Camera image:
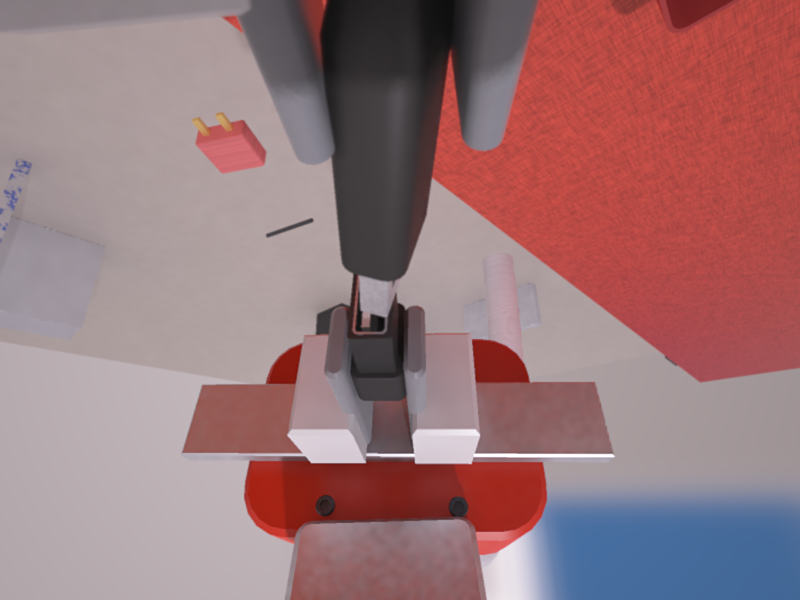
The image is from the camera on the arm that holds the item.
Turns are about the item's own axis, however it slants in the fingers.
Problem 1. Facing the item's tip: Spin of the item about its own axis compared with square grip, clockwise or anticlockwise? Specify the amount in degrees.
18° anticlockwise

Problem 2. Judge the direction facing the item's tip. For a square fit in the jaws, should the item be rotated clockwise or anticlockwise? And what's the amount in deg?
18° clockwise
